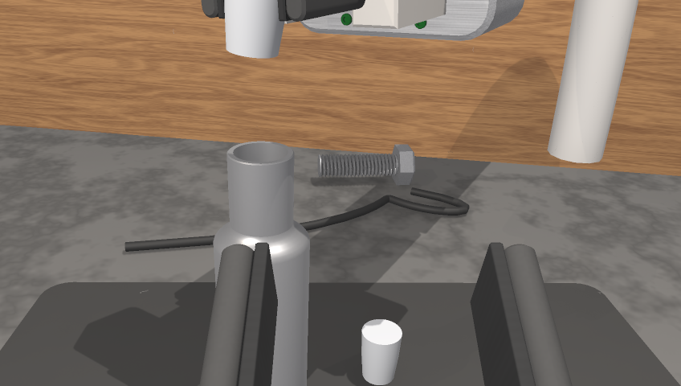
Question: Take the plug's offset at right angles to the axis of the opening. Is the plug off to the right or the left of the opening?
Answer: It's off to the left.
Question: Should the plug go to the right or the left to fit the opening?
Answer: It should go to the right.
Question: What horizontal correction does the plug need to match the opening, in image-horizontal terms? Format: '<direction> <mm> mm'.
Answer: right 2.0 mm
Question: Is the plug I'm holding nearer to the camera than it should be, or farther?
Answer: It's nearer than it should be.
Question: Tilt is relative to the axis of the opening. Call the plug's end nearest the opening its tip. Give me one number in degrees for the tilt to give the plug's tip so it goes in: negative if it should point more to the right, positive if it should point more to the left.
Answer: -5°
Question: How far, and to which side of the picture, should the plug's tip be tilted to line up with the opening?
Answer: 5° to the right
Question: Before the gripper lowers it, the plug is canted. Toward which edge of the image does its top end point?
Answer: Right
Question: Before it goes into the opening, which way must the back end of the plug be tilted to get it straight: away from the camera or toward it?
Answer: The back end must be tilted 2° away from the camera.
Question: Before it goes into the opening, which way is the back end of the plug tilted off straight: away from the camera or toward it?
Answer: The back end is tilted 2° toward the camera.
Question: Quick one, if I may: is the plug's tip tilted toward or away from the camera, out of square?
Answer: Away
